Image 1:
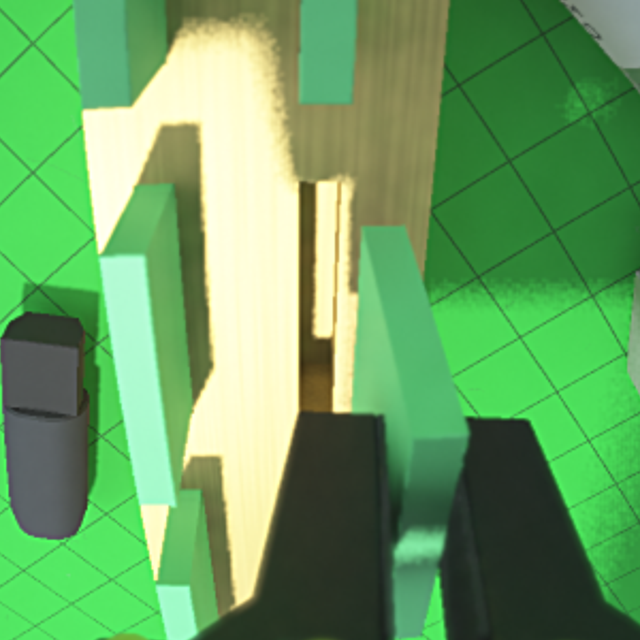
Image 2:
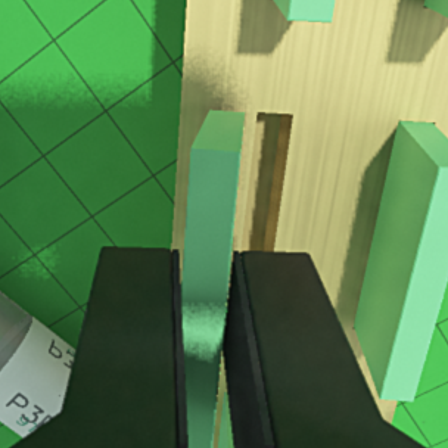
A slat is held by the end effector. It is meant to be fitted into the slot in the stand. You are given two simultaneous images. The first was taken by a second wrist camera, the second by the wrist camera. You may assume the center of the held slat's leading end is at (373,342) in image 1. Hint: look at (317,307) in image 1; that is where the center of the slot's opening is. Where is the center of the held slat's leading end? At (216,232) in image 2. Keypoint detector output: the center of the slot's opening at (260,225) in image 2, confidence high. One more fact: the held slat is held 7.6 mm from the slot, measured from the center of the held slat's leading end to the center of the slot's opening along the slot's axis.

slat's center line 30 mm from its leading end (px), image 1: (407,501)
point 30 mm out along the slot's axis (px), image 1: (319,427)
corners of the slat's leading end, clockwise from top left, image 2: (210,109), (245,112), (223,341), (192,338)
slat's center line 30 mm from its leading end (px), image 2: (206,293)
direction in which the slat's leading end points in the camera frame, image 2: [0.13, -0.37, 0.92]
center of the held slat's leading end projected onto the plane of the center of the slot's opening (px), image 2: (216,215)
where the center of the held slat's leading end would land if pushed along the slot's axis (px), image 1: (370,316)
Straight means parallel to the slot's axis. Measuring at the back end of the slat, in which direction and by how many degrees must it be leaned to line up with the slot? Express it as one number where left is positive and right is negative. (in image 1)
+4°
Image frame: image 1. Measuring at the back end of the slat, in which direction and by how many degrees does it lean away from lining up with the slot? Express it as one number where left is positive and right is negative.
-4°
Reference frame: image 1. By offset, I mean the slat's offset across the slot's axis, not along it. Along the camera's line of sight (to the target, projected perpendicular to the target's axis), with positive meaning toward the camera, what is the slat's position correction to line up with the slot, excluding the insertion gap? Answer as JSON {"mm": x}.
{"mm": 2.3}
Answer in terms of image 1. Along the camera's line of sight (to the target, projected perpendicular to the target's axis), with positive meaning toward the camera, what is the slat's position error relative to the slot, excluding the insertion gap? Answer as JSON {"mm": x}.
{"mm": -2.3}
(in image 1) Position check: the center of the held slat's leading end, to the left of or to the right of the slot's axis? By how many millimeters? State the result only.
right, 8.1 mm
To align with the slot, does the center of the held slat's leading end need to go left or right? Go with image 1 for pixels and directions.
left
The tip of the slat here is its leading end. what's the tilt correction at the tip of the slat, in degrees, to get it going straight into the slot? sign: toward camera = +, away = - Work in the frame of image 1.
-9°
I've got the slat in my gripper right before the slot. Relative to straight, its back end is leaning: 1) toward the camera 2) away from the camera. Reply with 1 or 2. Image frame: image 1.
2
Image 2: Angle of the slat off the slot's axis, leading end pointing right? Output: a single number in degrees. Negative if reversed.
3
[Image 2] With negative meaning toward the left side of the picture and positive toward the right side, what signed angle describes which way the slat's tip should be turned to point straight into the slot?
-3°
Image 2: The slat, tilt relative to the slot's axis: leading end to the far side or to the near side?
far side
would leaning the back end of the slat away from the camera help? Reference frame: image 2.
yes
